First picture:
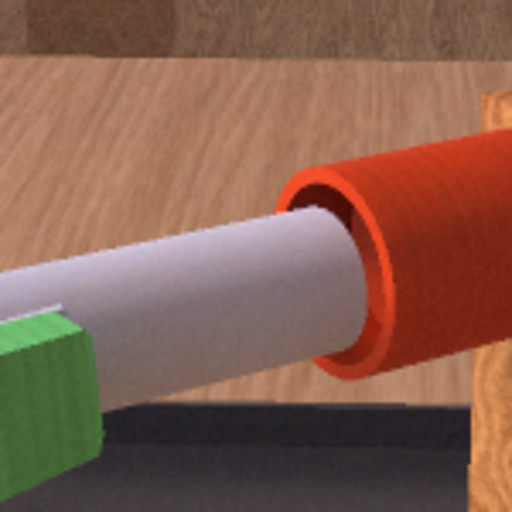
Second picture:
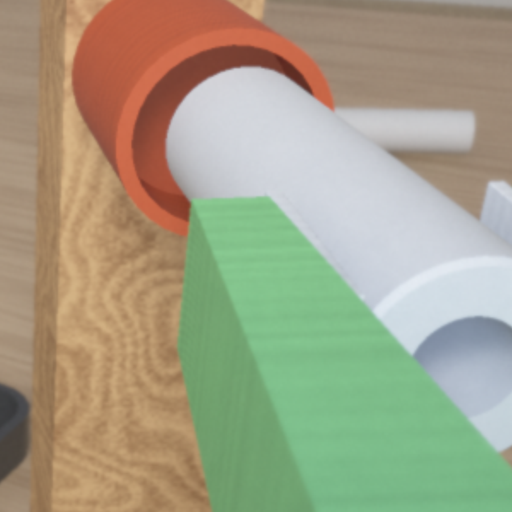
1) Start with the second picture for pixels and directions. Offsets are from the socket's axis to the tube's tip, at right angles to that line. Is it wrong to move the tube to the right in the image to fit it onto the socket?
Yes
